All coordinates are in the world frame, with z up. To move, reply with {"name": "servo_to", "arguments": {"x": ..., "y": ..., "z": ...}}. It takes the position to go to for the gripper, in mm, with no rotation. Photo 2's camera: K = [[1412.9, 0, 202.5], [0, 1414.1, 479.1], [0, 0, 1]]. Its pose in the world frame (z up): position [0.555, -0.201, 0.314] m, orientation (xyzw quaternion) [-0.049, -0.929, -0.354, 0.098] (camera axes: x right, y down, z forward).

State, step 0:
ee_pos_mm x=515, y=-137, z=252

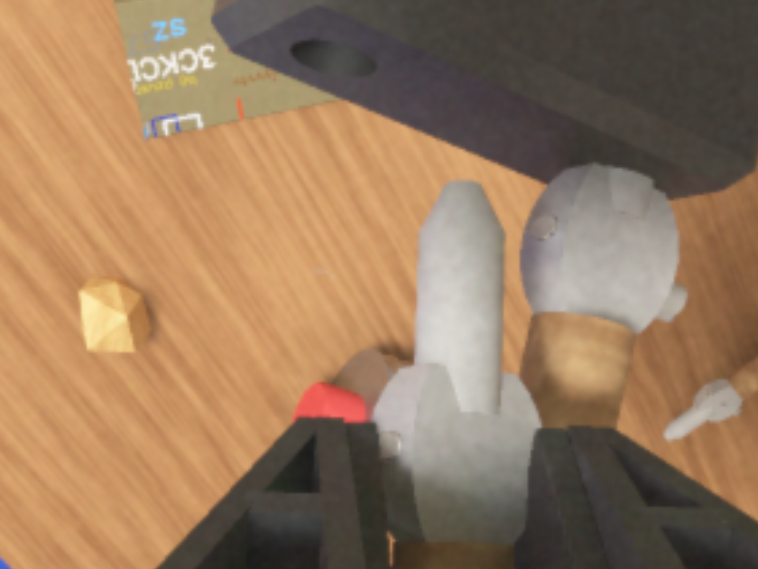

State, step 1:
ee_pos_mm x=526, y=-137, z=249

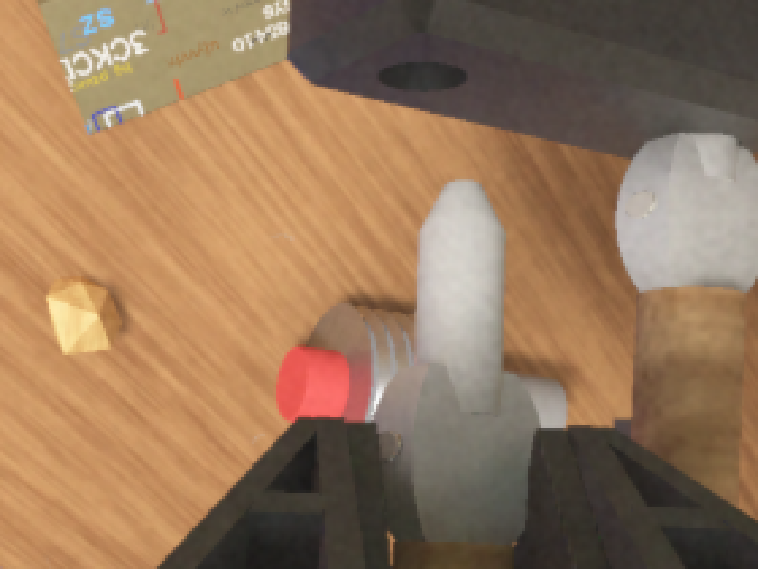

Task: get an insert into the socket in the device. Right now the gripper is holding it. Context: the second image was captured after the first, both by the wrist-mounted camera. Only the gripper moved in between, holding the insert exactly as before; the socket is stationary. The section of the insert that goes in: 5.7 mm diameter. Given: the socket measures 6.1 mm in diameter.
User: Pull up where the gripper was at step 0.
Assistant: x=515, y=-137, z=252
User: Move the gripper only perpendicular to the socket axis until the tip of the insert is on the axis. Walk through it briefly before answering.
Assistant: Now at x=526, y=-137, z=249
Move by x=3, y=0, z=-1
x: 526 + 3 = 529
y: -137 + 0 = -137
z: 249 - 1 = 248
Final answer: {"name": "servo_to", "arguments": {"x": 529, "y": -137, "z": 248}}
